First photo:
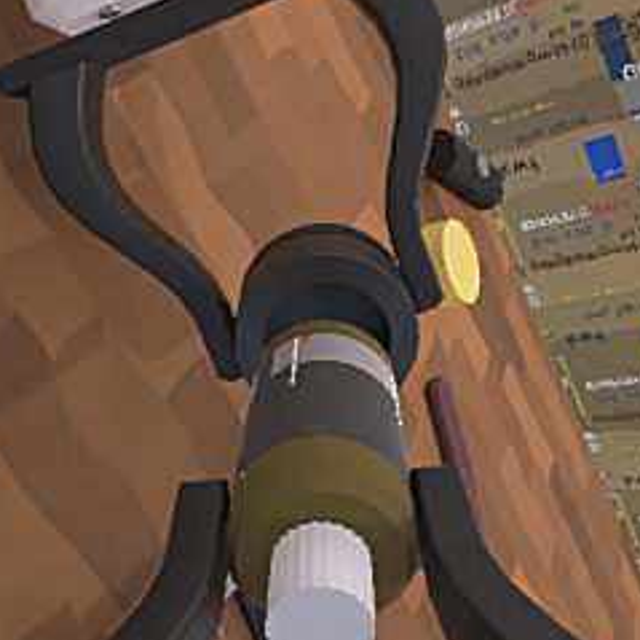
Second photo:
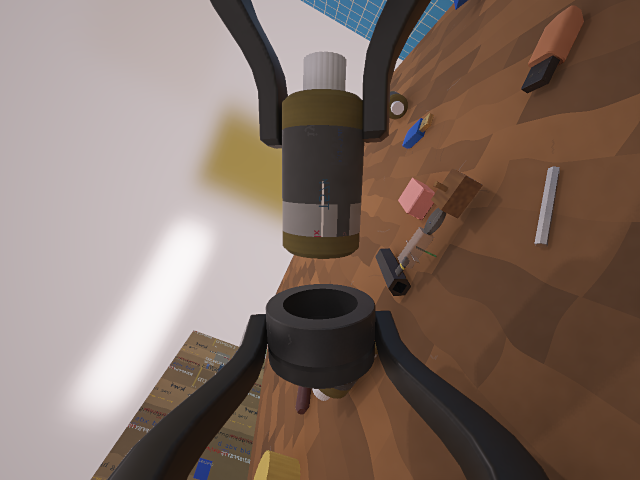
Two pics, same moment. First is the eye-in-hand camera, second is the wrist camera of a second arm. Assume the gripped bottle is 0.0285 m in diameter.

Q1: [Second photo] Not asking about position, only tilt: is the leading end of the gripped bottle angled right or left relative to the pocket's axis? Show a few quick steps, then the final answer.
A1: Leading end at [320, 250]
50 mm back along its center line: [323, 108]
If it were straight, that would be at [317, 108]
The difference has a component of 6.8 px right
At about 2.92 px/mm, that's 6.8 / 2.92 = 2.3 mm
Its rear end leans asin(2.3 / 50) = 3° that way, so its leading end points left
Answer: left
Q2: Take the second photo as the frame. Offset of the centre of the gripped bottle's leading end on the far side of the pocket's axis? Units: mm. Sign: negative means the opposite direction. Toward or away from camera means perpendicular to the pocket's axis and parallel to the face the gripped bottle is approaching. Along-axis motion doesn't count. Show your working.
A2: The second photo: leading end at [320, 250], pocket at [320, 302]
The first photo: leading end at [324, 379], pocket at [327, 341]
Let g be the gap along the axis, d the offset away from the second photo's camera, and s the offset to the right in the second photo
s ≈ 0.7 mm
In the second photo it looks 19.2 mm out along the axis: 0.92 g + 0.4 d = 19.2
In the first photo it looks 7.6 mm out along the axis: 0.45 g + 0.86 d + 0.24 s = 7.6
Solving: g = 22.2 mm, d = -2.9 mm
Answer: -2.9
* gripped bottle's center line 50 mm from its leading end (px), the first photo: [321, 549]
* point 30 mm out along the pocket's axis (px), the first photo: [333, 409]
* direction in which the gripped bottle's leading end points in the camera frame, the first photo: [0.02, -0.37, 0.93]
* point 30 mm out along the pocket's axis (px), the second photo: [318, 228]
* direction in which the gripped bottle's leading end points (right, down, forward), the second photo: [-0.02, 0.98, 0.21]
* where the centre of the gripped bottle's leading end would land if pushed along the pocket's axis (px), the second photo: [322, 305]
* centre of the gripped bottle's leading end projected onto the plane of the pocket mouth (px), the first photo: [320, 332]
